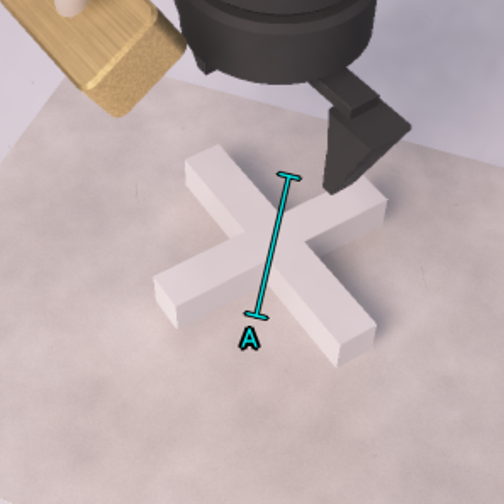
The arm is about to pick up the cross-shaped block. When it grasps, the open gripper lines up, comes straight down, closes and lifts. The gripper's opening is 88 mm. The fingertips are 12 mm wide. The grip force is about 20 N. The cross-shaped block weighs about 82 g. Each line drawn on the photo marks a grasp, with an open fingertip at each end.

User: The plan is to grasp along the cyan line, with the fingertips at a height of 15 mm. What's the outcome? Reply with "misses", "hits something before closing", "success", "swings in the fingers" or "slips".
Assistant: success
